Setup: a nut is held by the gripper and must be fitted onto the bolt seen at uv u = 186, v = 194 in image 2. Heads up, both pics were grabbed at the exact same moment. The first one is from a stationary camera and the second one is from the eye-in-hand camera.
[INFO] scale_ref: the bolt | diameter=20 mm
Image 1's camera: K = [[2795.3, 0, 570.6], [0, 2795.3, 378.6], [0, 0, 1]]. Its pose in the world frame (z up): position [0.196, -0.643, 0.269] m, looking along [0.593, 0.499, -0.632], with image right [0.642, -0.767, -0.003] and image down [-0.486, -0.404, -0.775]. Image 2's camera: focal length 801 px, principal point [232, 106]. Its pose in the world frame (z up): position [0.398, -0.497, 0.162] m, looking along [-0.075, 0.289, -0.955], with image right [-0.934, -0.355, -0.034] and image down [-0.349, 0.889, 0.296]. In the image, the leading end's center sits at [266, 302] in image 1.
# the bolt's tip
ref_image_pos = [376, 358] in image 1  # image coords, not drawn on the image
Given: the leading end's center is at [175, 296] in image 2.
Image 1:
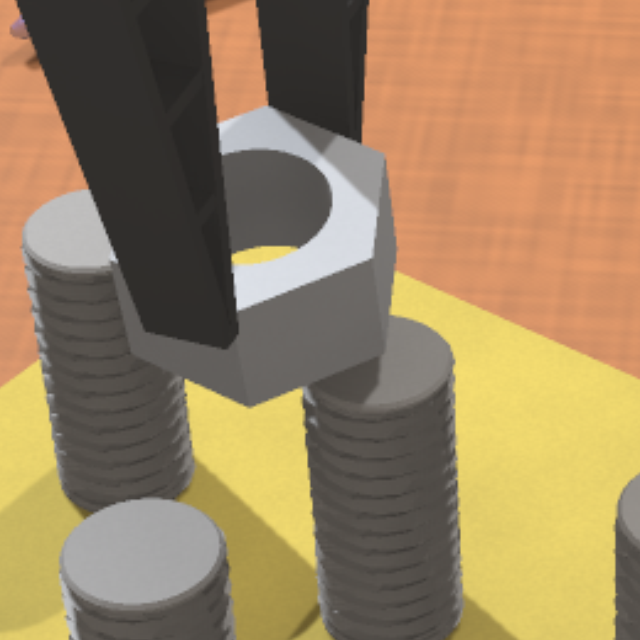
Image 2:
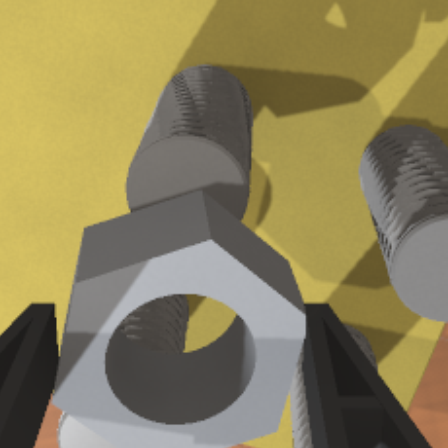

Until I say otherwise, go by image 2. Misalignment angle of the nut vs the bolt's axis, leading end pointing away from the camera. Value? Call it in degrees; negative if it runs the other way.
1.9
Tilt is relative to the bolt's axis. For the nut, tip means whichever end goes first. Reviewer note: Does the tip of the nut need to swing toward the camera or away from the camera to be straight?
The tip needs to swing 1.9° toward the camera.
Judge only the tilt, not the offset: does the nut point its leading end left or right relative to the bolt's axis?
Left
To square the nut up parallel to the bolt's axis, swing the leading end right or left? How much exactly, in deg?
Right, 8.1°
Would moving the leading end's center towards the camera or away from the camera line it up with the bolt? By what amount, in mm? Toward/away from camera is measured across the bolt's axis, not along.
Towards, 15.6 mm
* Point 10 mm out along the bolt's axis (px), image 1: [372, 295]
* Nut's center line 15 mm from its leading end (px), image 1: [251, 217]
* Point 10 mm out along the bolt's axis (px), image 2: [180, 222]
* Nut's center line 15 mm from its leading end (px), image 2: [180, 352]
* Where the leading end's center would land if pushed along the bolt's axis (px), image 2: [178, 284]
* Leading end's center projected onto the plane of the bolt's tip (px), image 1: [268, 326]
